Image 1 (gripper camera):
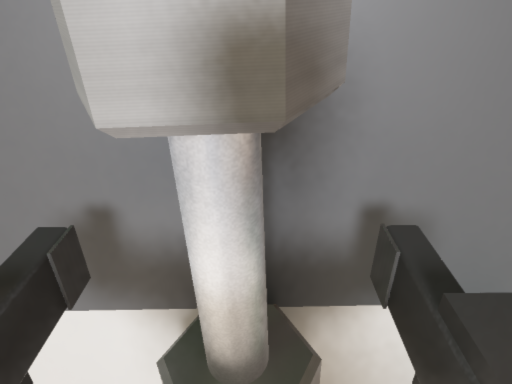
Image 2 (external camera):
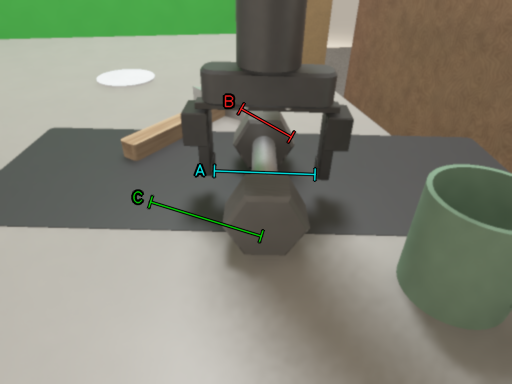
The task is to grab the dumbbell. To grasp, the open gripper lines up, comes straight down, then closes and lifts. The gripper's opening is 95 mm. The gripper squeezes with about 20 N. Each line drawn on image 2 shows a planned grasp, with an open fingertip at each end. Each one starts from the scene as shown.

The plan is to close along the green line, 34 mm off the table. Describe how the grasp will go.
A finger catches its edge, and pushes it aside.

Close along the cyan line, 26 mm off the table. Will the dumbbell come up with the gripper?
Yes.
